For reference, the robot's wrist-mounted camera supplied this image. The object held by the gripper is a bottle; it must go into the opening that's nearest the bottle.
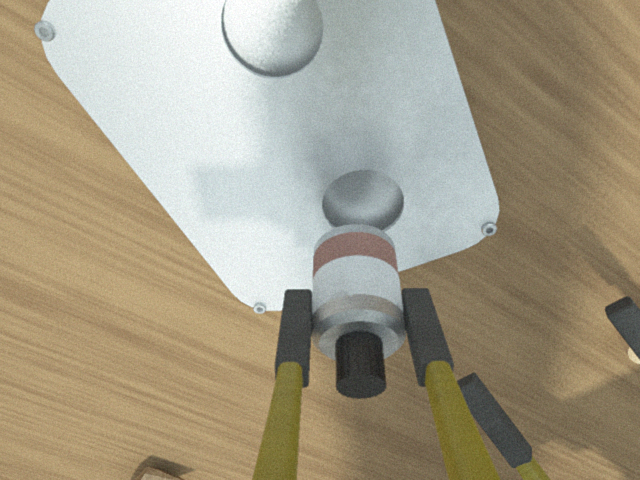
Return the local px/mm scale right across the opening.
3.2

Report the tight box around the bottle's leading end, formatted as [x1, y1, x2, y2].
[320, 224, 388, 270]

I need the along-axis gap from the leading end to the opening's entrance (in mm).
11.8 mm

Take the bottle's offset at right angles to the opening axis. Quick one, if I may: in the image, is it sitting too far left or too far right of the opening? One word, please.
left

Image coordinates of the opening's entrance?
x=363, y=205

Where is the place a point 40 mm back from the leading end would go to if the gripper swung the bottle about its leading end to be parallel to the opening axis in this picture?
x=361, y=353

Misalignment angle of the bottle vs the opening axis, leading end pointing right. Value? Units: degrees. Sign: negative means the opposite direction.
1.0

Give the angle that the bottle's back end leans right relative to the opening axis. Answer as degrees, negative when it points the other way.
-1.0

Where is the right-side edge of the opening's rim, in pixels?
x=404, y=201

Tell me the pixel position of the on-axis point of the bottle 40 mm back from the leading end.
x=360, y=367

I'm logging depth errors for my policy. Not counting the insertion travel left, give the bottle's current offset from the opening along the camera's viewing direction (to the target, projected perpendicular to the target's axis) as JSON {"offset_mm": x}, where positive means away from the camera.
{"offset_mm": 7.2}

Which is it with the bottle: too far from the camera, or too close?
Too far from the camera, 7.2 mm.

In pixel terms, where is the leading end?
x=354, y=248

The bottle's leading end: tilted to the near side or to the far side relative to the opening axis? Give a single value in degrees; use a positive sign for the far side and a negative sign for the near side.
-8.5

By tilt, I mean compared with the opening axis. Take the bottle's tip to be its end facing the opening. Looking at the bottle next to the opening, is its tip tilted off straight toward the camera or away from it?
Its tip is tilted off toward the camera.
